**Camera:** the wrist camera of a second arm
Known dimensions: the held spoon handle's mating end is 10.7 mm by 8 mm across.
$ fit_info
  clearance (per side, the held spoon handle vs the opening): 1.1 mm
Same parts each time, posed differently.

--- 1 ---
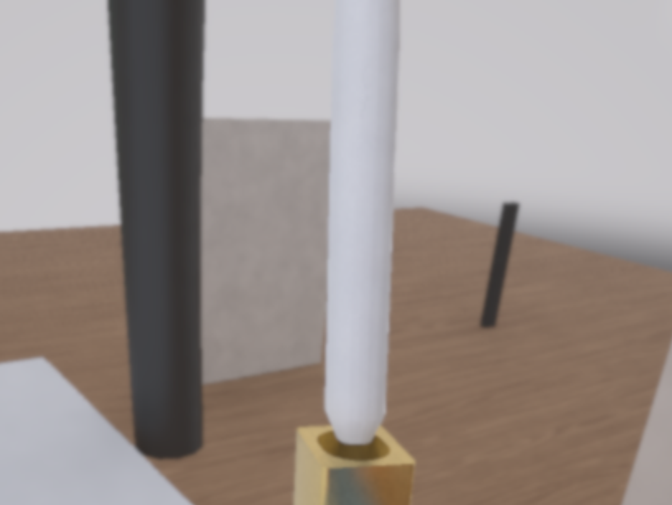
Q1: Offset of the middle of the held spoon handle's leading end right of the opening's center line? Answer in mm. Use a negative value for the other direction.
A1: 0.0
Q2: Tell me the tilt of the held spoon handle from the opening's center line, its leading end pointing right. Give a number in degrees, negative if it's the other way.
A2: +2.1
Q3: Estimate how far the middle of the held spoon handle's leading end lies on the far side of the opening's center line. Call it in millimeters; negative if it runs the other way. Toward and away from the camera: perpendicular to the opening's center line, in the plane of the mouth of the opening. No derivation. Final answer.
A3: +1.5
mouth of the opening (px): (353, 444)
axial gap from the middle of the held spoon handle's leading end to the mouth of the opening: 0.4 mm

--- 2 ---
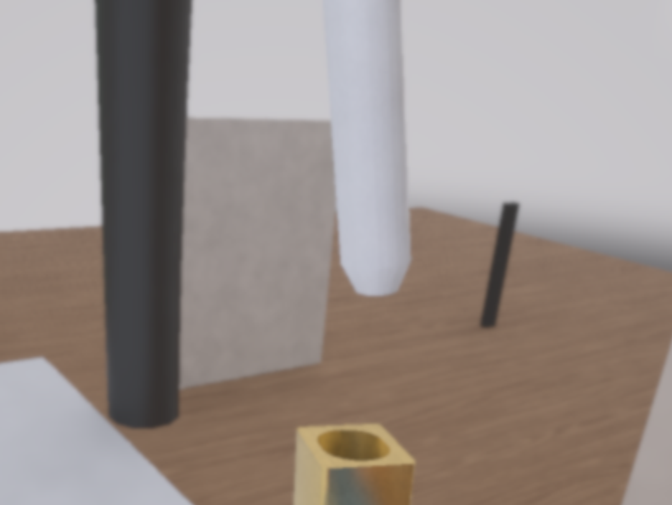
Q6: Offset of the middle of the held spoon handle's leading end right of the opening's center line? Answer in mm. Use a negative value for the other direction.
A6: +1.8
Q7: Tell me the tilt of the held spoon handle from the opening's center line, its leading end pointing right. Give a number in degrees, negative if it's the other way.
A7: +7.3
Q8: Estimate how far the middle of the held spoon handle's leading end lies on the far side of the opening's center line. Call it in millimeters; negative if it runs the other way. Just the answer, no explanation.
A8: +0.8
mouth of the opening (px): (353, 444)
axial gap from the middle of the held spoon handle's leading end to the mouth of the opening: 22.7 mm

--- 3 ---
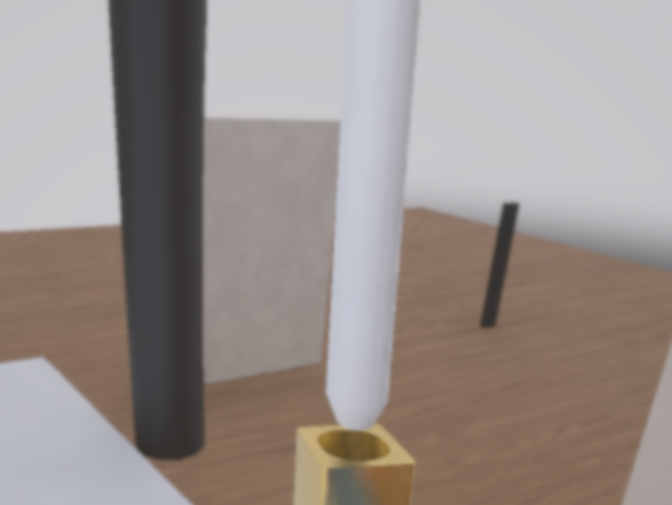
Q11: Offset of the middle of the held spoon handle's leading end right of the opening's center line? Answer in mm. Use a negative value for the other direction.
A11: 0.0
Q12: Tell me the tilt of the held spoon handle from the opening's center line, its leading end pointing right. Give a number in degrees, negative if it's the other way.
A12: 0.0
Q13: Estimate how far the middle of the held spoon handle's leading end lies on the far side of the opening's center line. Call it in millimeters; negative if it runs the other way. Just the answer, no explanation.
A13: 0.0
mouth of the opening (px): (353, 444)
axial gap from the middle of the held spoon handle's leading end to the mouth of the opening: 3.4 mm

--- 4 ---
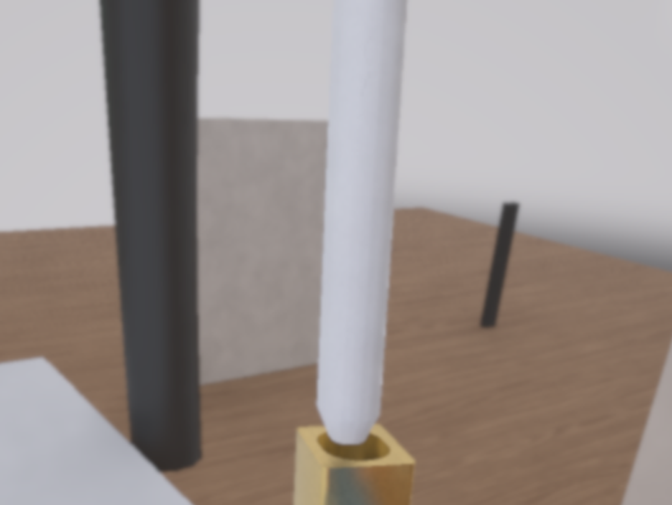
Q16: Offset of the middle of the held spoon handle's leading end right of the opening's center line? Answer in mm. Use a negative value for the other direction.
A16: -1.0
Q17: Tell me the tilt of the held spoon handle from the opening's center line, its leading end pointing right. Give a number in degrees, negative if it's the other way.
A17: +0.6
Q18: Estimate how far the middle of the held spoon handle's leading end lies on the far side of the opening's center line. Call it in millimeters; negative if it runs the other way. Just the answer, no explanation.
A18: -3.8
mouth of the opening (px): (353, 444)
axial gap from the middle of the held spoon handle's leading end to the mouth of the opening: 2.6 mm

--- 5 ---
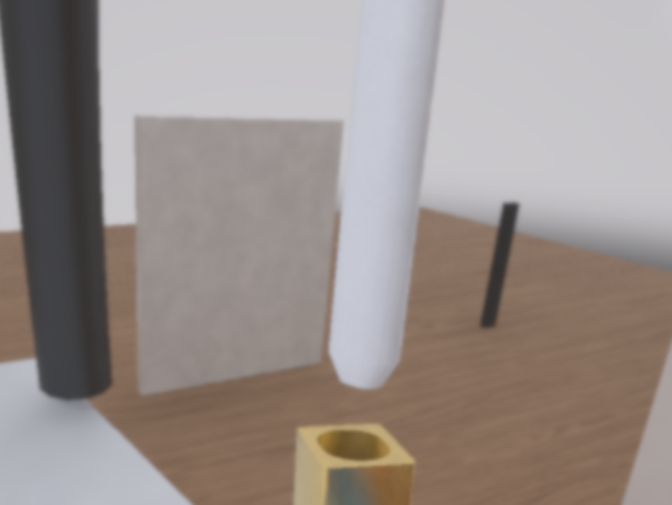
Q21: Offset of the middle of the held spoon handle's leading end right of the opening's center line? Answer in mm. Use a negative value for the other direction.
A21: +0.5
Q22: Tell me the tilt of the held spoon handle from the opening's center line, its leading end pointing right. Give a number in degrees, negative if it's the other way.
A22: -2.1
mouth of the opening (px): (353, 444)
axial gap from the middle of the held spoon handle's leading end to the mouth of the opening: 9.7 mm

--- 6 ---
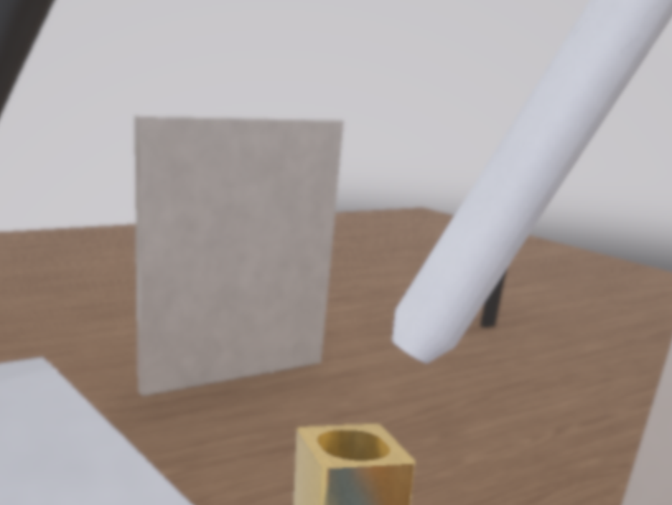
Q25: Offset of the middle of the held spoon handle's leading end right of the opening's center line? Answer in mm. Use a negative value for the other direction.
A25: +7.1
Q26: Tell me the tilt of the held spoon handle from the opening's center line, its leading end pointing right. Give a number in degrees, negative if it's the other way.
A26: -27.6
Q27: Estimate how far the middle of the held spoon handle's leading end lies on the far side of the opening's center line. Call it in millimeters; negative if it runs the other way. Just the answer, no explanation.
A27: +2.2
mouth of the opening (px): (353, 444)
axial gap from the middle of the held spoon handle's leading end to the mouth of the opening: 14.1 mm

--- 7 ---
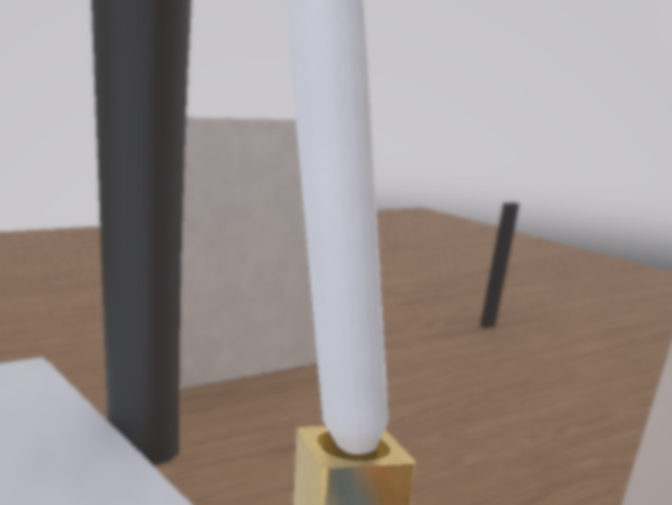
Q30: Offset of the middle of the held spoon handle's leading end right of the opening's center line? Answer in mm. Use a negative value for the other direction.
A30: +0.6
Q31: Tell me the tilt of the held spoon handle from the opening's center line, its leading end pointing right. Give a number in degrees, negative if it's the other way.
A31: +7.6
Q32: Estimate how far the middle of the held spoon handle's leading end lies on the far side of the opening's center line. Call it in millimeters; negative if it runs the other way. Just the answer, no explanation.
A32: -1.5
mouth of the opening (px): (353, 444)
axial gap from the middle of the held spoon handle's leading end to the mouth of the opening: 0.5 mm

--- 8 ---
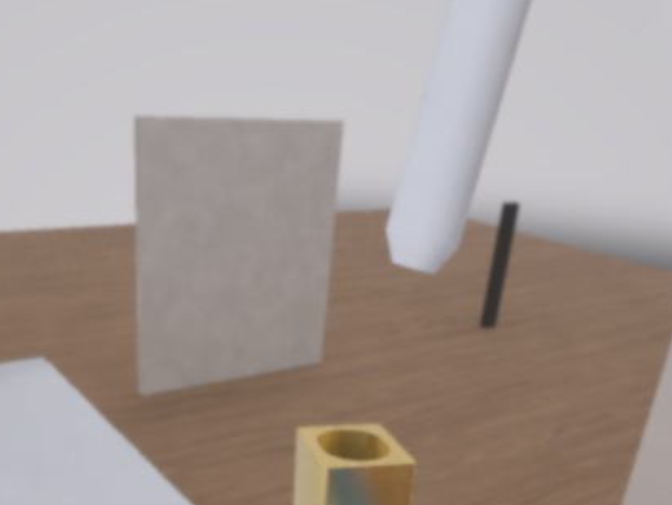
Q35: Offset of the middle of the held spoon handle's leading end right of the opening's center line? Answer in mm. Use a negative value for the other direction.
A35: +6.6
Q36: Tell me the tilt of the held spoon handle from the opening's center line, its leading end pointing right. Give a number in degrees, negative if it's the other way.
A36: -11.0
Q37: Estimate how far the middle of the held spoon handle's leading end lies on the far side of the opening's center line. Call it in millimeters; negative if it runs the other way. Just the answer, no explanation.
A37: +2.9
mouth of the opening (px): (353, 444)
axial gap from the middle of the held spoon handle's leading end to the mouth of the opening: 25.9 mm
